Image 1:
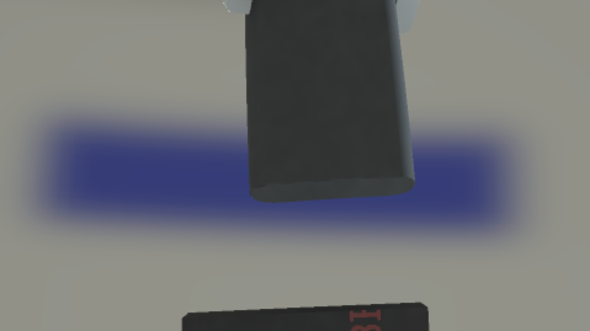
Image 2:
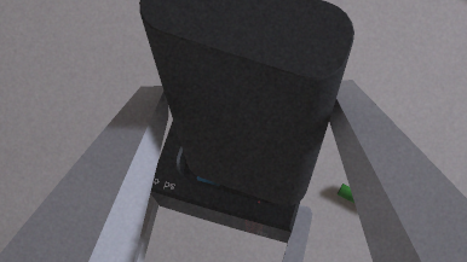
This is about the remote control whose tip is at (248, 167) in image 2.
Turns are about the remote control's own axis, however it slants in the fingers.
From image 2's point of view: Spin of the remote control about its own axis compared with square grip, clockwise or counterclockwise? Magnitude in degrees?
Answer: clockwise, 22°
